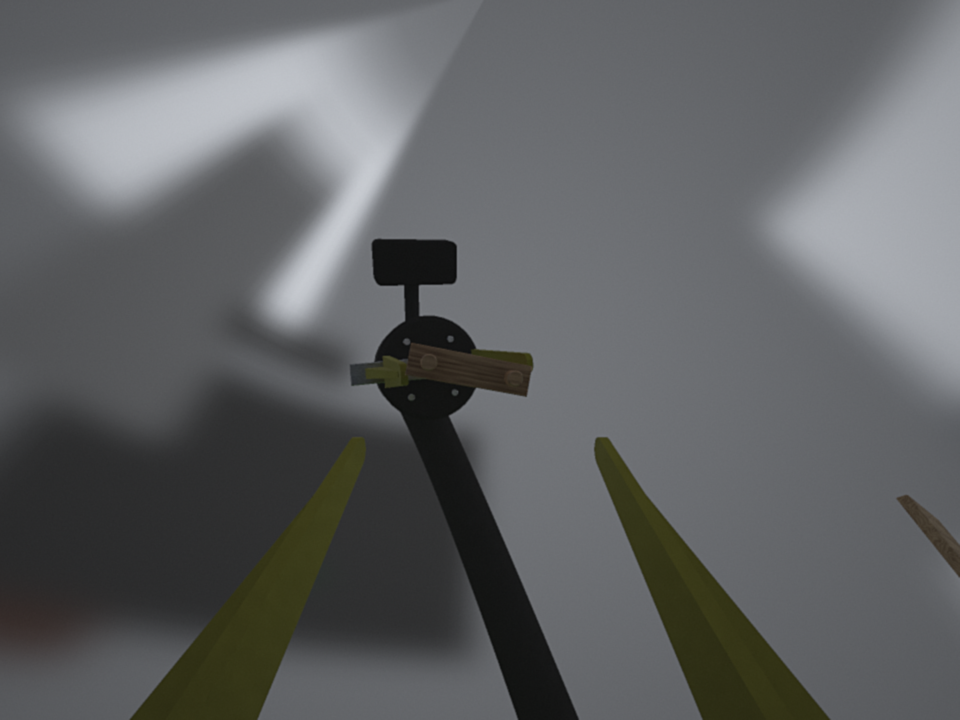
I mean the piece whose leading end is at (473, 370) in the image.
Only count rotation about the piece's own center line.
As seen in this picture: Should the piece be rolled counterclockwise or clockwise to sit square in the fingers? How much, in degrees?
counterclockwise, 16°

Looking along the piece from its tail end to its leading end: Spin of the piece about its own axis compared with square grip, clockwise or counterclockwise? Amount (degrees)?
counterclockwise, 16°
